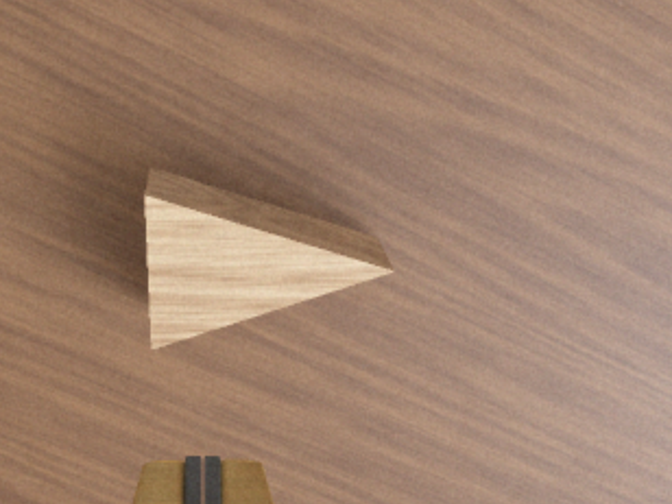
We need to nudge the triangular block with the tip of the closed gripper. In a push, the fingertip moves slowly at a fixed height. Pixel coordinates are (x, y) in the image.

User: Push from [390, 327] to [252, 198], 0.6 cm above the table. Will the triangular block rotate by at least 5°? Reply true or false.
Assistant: true
